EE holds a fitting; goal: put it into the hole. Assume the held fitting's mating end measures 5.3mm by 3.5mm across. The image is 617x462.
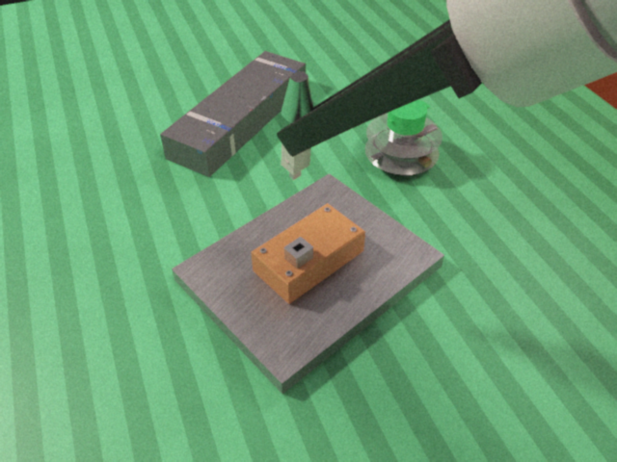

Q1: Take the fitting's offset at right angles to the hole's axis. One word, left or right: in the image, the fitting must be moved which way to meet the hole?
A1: right
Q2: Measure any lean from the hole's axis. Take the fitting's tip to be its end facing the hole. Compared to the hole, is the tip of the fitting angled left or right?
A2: Left.
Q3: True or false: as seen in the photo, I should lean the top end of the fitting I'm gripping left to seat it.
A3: True
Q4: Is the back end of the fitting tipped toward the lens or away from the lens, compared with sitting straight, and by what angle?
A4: Toward the lens, 6.7°
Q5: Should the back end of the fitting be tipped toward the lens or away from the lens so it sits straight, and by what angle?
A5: Away from the lens, 6.7°
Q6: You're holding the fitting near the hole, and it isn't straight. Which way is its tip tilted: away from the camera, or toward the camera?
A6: away
